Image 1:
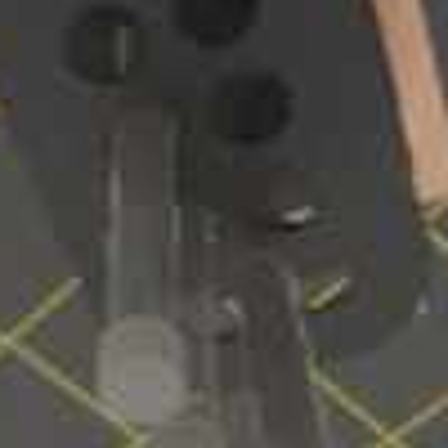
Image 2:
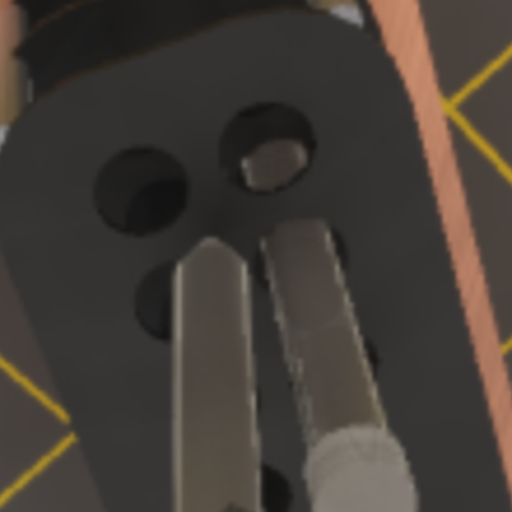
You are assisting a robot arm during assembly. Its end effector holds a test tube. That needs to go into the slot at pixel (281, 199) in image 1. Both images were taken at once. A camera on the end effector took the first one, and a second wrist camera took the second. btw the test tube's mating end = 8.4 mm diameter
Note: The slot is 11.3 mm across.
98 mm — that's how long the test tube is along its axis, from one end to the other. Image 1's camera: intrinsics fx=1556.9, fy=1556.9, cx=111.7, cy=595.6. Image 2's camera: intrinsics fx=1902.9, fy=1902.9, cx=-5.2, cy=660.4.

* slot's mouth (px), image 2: (179, 302)
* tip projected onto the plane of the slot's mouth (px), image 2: (209, 238)
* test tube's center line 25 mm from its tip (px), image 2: (213, 356)
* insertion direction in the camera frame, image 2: [0.01, -0.61, 0.79]
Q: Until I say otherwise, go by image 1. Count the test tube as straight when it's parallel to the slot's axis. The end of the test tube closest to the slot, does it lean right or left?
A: It leans left.
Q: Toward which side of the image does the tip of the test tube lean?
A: Left
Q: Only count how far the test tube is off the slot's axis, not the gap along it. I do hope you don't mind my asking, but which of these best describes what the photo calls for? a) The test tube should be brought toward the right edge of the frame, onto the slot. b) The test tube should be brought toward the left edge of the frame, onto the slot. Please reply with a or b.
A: a
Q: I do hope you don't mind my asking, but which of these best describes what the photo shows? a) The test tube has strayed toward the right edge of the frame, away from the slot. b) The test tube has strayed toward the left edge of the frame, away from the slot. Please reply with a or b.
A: b
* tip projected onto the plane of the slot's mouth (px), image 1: (256, 249)
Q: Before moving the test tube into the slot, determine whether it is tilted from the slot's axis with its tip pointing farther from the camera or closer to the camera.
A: farther
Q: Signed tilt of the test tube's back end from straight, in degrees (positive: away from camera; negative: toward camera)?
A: -3°
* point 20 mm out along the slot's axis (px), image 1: (289, 281)
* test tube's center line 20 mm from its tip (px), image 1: (272, 333)
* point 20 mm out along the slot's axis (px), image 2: (191, 382)
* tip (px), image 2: (210, 245)
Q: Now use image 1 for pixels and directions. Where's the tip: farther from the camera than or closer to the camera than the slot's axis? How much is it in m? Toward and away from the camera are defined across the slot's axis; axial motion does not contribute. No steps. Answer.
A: 0.0079 m farther
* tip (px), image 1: (257, 257)
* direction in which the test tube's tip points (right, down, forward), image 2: [0.07, -0.65, 0.76]
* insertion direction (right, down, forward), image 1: [0.02, -0.72, 0.69]
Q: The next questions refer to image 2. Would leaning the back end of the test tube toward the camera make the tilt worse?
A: No
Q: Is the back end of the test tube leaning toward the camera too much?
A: No
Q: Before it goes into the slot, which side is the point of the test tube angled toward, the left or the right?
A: It's angled toward the right.
